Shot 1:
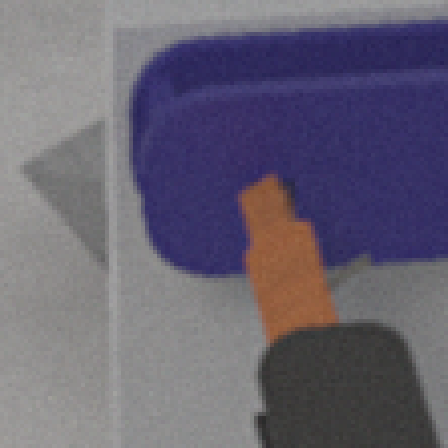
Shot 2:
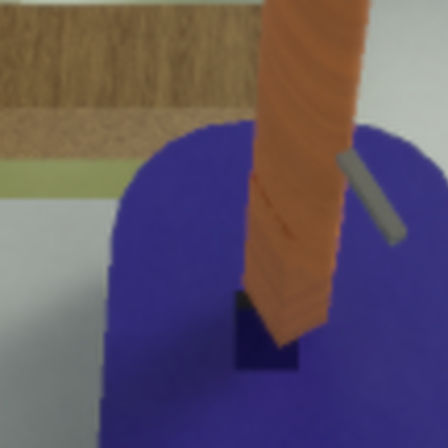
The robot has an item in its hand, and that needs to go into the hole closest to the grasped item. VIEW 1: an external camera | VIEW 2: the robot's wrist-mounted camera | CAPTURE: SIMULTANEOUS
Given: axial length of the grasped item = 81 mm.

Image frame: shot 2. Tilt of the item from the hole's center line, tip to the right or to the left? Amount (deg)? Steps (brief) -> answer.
Tip at (284, 304)
30 mm back along its center line: (306, 79)
If it were straight, that would be at (285, 83)
The difference has a component of 21.6 px to the right
At about 17.17 px/mm, that's 21.6 / 17.17 = 1.3 mm
Its back end leans asin(1.3 / 30) = 2° that way, so its tip points to the left
Final answer: left, 2°
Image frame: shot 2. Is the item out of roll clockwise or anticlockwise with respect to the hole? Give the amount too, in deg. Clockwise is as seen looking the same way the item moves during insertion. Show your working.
Across its tip, its midline runs from (260, 317) to (307, 292)
Matched to the hole, that would run from (257, 304) to (311, 305)
So it's rolled about 30° anticlockwise
Final answer: anticlockwise, 30°
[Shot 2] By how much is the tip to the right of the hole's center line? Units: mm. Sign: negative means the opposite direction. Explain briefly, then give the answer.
Tip at (284, 304), hole at (266, 330)
Gap along the axis ≈ 1.5 mm
Pushed straight in, it lands at (284, 313)
Its miss has a component of 18.0 px to the right
Scale that way ≈ 14.33 px/mm
Offset = 18.0 / 14.33 = 1.3 mm
Final answer: 1.3
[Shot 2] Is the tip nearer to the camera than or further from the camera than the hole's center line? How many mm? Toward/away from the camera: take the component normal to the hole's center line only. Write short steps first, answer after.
Shot 2: tip at (284, 304), hole at (266, 330)
Shot 1: tip at (263, 194), hole at (271, 196)
Let g be the gap along the axis, d the offset away from shot 2's camera, and s the offset to the right in shot 2
s ≈ 1.3 mm
In shot 2 it looks 1.7 mm out along the axis: 0.4 g + 0.92 d - 0.01 s = 1.7
In shot 1 it looks -0.5 mm out along the axis: 0.51 g - 0.21 d - 0.83 s = -0.5
Solving: g = 1.6 mm, d = 1.2 mm
Final answer: further, 1.2 mm
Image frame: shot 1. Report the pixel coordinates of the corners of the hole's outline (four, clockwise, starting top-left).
(248, 182), (294, 179), (293, 210), (248, 214)
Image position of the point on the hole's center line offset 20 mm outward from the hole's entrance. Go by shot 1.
(294, 278)
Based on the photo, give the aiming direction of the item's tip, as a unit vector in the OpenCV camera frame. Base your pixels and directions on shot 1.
[-0.09, -0.62, 0.78]
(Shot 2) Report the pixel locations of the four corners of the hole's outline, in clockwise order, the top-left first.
(234, 290), (298, 290), (298, 371), (233, 371)
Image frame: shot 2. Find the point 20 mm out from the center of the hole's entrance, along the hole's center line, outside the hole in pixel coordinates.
(264, 195)
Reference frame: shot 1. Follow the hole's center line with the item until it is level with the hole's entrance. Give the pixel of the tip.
(262, 188)
